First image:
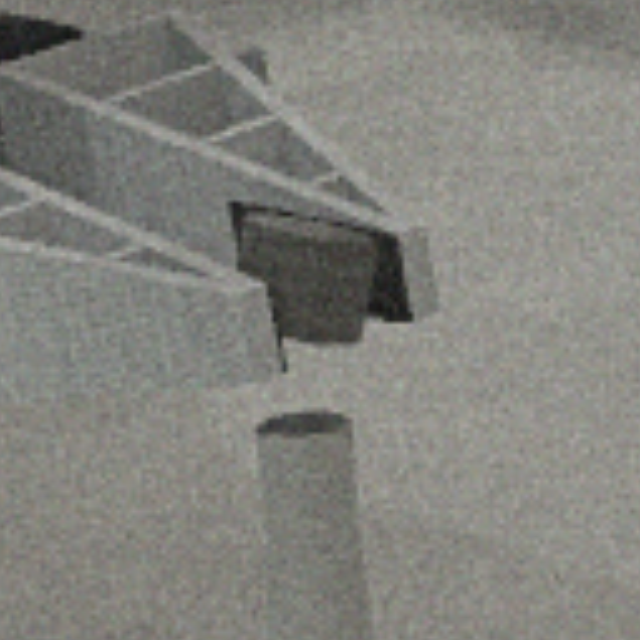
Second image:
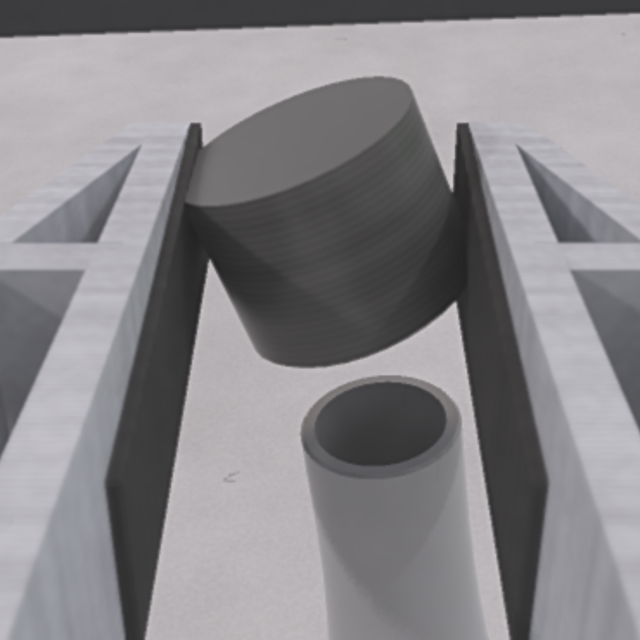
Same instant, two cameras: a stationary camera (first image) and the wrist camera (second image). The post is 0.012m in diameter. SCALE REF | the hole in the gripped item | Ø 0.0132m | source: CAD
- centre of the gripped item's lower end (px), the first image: (294, 331)
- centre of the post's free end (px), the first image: (304, 424)
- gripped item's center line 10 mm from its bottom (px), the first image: (309, 249)
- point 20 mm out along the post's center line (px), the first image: (292, 263)
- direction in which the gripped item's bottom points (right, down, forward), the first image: [-0.18, 0.95, 0.27]
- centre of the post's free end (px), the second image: (380, 422)
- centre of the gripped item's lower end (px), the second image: (362, 296)
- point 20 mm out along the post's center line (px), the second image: (349, 181)
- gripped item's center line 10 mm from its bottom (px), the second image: (307, 171)
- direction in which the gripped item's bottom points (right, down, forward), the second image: [0.37, 0.84, 0.40]
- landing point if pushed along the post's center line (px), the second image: (379, 428)
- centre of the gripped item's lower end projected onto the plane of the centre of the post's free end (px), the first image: (301, 423)

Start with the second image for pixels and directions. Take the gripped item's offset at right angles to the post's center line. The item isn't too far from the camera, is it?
No, it isn't.

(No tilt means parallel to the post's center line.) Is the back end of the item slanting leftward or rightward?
It slants leftward.

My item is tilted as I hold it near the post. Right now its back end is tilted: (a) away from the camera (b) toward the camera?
a

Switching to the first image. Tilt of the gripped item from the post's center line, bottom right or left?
left

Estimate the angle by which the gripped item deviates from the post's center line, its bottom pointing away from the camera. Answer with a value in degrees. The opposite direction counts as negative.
-6

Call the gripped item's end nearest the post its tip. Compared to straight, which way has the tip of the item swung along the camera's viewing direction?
Toward the camera
